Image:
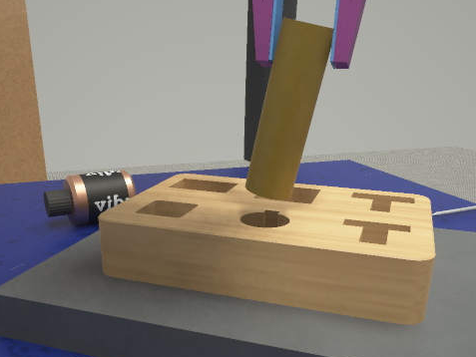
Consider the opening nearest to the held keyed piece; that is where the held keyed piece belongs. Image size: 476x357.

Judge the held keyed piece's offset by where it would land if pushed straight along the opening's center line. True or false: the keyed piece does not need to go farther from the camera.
True
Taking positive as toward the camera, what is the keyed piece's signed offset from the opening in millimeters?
-2.7 mm
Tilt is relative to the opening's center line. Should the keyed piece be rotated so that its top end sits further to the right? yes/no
no
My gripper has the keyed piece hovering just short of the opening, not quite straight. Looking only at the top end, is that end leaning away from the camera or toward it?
Toward the camera.
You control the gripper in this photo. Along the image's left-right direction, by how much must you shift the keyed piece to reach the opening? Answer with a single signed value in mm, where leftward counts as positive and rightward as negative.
+0.8 mm
